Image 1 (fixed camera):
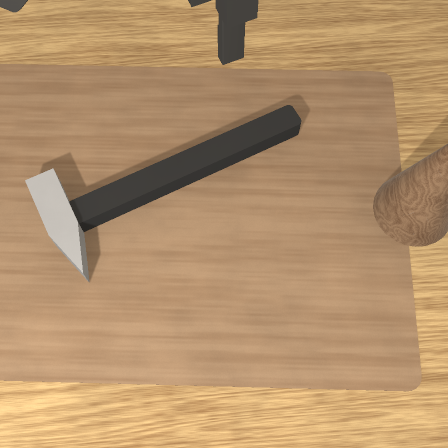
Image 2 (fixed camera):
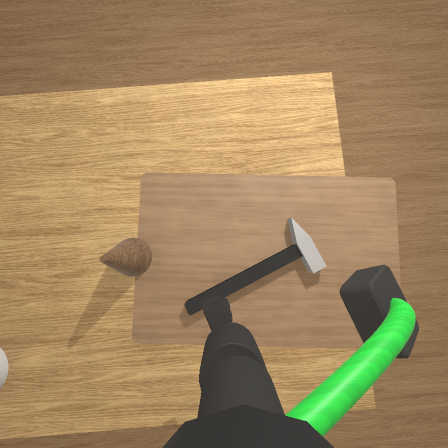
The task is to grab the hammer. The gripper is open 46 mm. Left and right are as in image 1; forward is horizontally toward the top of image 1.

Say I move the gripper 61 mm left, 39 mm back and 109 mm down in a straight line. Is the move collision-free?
Yes.
